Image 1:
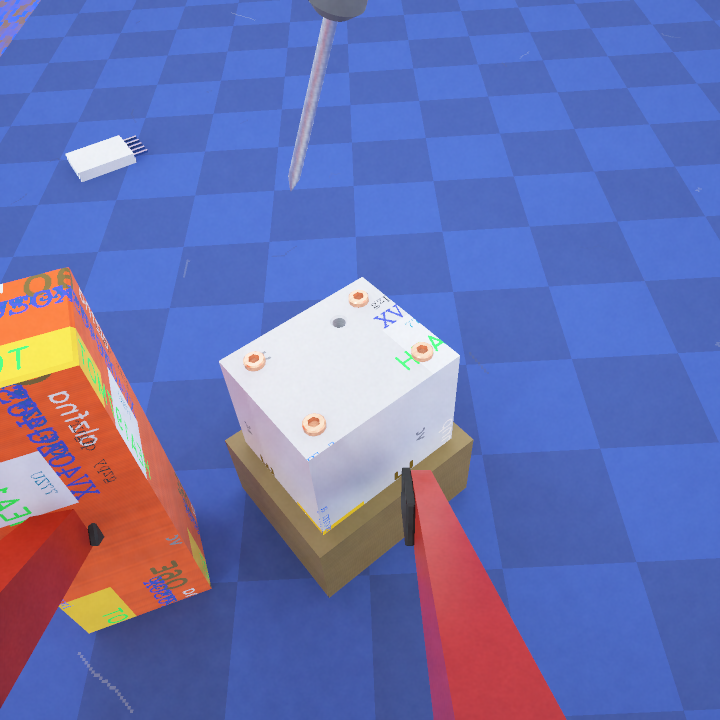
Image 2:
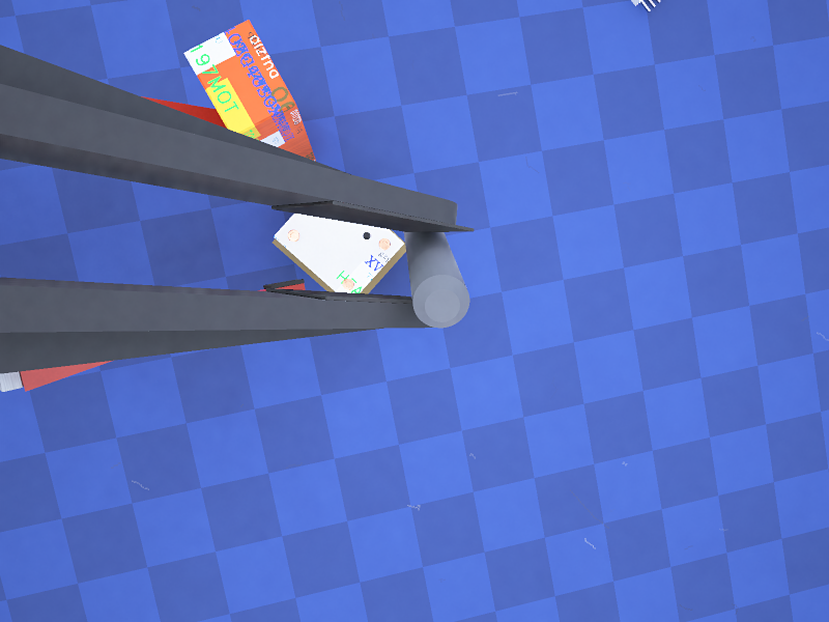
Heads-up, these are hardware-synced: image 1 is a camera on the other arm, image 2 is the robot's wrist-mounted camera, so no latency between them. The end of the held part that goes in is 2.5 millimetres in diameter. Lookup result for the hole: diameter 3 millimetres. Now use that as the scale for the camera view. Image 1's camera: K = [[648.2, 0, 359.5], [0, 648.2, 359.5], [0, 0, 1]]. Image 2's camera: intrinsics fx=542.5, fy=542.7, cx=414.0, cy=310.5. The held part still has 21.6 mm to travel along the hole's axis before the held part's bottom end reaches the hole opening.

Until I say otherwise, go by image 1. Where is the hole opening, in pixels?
(338, 321)
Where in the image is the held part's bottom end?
(290, 190)
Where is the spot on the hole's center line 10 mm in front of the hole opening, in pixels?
(335, 287)
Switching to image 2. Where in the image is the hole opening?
(366, 235)
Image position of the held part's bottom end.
(414, 198)
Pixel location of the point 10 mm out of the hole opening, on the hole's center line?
(367, 233)
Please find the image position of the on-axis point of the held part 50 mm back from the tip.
(423, 232)
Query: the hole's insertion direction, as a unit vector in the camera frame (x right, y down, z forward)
[-0.11, -0.06, 0.99]
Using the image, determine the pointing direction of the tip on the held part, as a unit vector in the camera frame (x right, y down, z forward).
[-0.05, -0.38, 0.93]
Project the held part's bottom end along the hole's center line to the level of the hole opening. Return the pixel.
(408, 206)
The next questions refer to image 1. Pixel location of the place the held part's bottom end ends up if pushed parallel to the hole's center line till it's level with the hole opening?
(302, 267)
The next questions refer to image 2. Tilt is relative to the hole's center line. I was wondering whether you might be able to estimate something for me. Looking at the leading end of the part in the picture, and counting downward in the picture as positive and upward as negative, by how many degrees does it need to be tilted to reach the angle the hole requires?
+19°
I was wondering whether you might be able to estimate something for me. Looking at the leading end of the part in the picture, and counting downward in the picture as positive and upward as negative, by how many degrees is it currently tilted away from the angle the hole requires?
-19°
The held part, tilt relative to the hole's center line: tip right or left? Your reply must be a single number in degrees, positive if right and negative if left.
3
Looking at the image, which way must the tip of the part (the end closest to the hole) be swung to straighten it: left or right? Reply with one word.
left
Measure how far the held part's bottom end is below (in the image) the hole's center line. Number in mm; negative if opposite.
-11.6
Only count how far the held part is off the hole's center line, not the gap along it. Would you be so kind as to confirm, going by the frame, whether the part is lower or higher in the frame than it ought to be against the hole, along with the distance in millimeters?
Higher, 11.6 mm
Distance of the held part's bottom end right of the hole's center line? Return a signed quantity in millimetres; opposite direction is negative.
16.3
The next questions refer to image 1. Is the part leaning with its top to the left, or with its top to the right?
Top to the right
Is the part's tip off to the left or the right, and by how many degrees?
The left, 17°
